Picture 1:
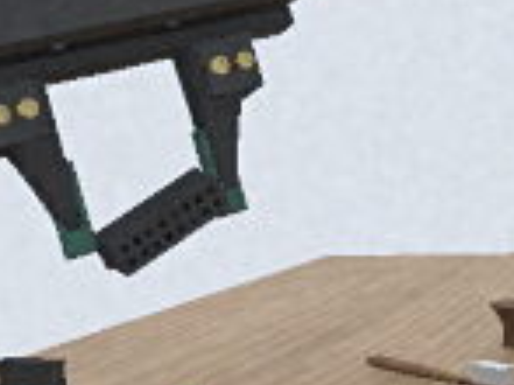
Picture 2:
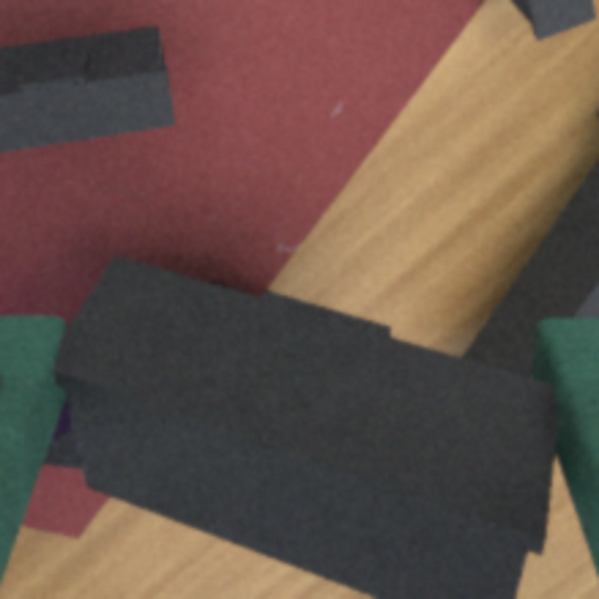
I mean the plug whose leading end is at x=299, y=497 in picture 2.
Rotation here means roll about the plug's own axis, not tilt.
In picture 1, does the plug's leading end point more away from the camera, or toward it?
Toward
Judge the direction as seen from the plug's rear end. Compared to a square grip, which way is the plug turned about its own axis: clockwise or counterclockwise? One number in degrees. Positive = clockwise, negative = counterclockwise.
19
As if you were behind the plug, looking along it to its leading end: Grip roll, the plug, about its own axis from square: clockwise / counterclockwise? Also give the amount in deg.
19 degrees clockwise
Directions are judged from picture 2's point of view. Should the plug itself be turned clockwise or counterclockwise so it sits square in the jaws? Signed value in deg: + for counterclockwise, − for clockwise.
19
